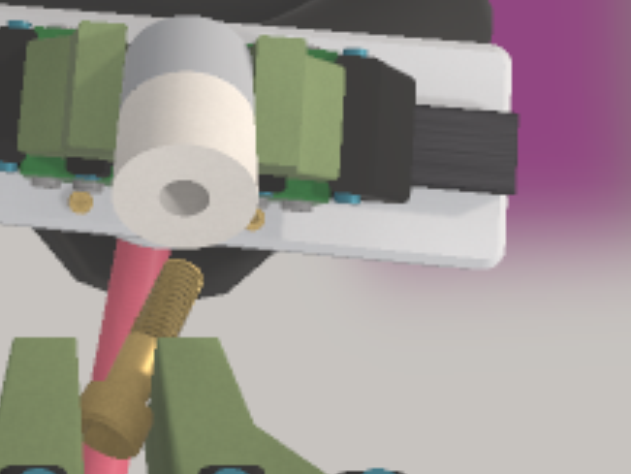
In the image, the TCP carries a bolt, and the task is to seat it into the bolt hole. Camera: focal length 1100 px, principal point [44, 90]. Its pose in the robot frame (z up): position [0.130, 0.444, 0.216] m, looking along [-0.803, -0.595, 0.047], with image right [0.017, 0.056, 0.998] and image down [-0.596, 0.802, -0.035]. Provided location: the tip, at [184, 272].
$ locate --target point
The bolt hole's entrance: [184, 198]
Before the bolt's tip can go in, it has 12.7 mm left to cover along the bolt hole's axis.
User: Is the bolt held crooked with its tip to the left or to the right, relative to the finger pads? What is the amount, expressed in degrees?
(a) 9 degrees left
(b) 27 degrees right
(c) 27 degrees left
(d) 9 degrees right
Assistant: b
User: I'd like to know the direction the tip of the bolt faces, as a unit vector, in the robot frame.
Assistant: [-0.09, -0.86, 0.50]
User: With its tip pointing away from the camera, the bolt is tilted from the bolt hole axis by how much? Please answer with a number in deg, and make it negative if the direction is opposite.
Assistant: -6
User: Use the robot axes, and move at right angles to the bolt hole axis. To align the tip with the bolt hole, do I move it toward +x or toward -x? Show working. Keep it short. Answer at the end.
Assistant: Move to the right ≈ -0.2 mm, along [0.11, 0.15, 0.98]
Move further from the camera ≈ -1.4 mm, along [-0.97, 0.25, 0.07]
x: -0.2 × 0.11 + -1.4 × -0.97 = 1.3 mm
Answer: +x
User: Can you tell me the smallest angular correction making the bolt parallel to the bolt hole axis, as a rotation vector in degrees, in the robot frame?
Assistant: [19, -6, -7]
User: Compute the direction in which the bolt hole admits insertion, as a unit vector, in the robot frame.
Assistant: [-0.24, -0.96, 0.17]
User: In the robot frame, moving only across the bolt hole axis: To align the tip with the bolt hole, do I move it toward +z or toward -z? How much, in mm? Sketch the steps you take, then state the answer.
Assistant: Move to the right ≈ -0.2 mm, along [0.11, 0.15, 0.98]
Move further from the camera ≈ -1.4 mm, along [-0.97, 0.25, 0.07]
z: -0.2 × 0.98 + -1.4 × 0.07 = -0.3 mm
Answer: 0.3 mm -z
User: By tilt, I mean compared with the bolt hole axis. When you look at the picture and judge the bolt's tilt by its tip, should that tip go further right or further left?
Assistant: The tip should go further left.
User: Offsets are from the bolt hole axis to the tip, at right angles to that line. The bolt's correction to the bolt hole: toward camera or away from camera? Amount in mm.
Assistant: Toward camera, 1.4 mm.
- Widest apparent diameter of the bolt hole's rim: 51 px
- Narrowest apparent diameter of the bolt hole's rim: 36 px
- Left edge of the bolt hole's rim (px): [158, 197]
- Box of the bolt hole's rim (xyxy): [158, 180, 209, 216]
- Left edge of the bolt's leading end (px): [164, 265]
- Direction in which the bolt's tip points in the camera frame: [0.45, -0.66, 0.61]
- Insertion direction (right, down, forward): [0.12, -0.63, 0.77]
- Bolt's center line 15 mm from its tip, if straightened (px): [181, 363]
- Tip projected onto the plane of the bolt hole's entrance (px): [185, 205]
